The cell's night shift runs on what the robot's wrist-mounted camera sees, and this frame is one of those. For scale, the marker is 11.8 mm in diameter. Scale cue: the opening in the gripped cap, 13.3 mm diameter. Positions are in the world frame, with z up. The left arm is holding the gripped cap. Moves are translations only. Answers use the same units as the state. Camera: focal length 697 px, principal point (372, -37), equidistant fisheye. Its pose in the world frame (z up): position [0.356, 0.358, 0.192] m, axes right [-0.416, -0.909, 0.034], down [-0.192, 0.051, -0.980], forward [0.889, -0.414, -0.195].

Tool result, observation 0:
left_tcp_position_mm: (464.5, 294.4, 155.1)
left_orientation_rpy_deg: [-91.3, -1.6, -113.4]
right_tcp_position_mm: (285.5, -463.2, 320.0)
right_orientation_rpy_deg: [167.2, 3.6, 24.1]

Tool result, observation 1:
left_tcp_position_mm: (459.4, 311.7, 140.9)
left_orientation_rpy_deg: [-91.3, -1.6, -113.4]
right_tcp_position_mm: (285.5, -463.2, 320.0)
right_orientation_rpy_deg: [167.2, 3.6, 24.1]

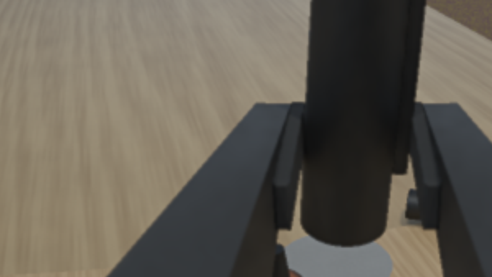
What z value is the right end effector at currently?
320.0 mm
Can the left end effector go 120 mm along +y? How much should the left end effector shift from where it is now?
(0.0, 120.0, 0.0)
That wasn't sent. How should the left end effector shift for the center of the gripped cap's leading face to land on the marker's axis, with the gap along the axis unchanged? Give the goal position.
(459.7, 324.6, 140.9)
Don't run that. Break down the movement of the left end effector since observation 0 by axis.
(-5.1, 17.3, -14.2)
